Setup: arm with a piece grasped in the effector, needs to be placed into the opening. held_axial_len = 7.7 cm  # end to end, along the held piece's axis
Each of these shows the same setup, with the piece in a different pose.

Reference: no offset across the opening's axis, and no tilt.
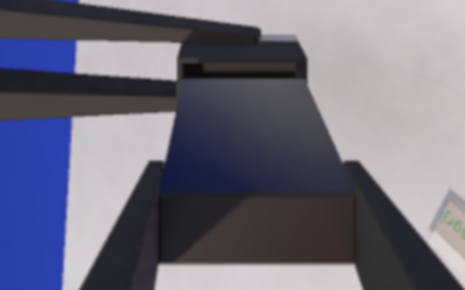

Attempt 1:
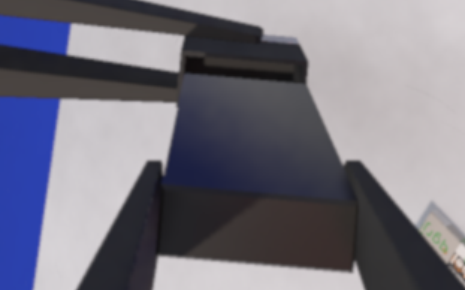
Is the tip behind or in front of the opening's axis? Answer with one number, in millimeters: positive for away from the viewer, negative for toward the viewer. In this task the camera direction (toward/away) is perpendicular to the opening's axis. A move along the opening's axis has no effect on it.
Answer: -0.5
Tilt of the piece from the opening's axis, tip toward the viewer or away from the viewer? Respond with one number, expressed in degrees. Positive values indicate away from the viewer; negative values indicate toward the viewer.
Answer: 0

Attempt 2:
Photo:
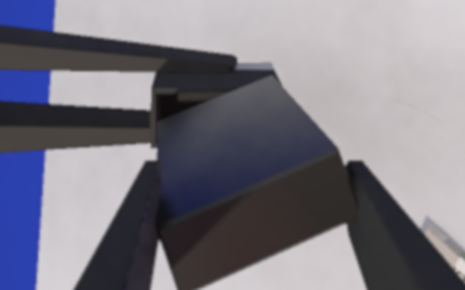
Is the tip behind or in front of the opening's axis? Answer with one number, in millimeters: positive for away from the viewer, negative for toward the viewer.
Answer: -3.5
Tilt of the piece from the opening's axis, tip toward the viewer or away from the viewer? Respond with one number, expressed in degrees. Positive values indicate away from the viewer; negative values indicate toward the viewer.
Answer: 3

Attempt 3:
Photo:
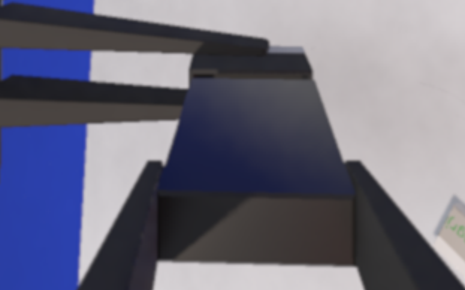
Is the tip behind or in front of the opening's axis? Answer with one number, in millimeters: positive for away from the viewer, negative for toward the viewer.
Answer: -7.4
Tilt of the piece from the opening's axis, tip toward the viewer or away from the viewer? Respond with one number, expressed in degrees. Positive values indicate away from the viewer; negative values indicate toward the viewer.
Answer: 0

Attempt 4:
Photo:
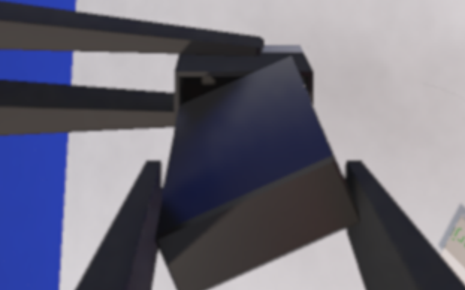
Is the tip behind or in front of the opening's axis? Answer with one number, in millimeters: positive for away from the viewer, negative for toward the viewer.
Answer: -0.9
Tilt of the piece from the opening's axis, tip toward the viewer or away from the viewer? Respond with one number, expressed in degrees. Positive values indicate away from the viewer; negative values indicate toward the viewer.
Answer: 0

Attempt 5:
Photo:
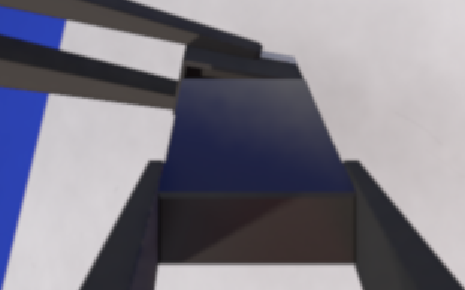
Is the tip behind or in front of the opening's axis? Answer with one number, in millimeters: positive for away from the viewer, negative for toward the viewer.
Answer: -7.2
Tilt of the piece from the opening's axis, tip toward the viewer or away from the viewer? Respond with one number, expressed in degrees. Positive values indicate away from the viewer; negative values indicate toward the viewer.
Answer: 0

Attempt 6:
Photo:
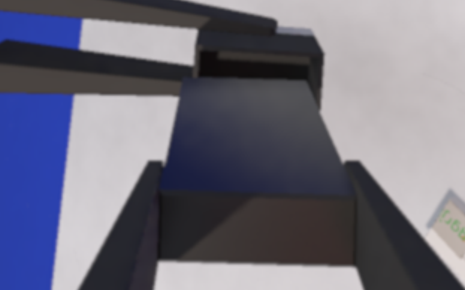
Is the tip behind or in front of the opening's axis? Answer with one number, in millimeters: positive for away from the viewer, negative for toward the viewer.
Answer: 1.7
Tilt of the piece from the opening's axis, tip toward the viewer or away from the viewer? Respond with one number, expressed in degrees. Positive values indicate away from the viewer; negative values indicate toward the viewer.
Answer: 2

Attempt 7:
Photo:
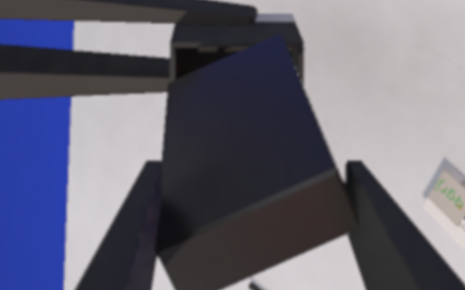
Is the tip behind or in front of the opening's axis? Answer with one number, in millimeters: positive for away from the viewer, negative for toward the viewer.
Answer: -2.1
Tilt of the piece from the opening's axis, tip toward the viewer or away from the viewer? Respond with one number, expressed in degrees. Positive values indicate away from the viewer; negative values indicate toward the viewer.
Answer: -3
